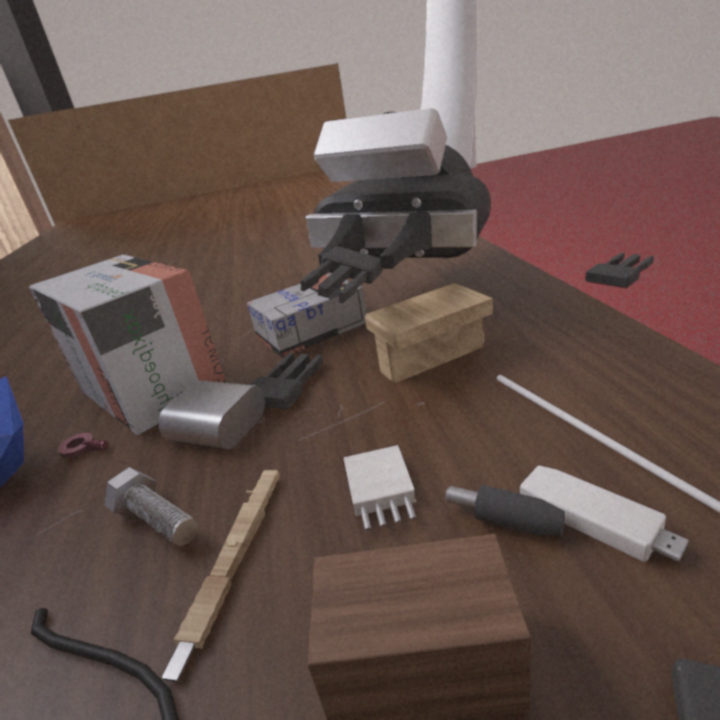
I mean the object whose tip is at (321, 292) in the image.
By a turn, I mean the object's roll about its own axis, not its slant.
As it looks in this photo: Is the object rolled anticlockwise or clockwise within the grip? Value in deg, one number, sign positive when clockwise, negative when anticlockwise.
15
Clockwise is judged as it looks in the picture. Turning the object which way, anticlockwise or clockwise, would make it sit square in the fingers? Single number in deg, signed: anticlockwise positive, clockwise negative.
15
